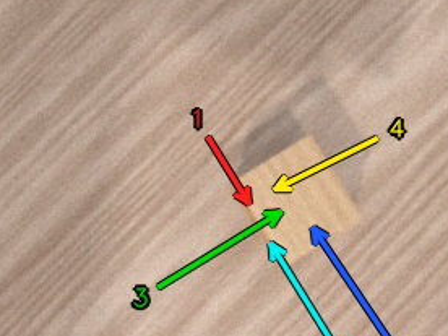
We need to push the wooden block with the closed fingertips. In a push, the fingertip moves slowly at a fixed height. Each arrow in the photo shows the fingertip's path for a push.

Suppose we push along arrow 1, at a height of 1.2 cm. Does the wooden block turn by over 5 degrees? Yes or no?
Yes
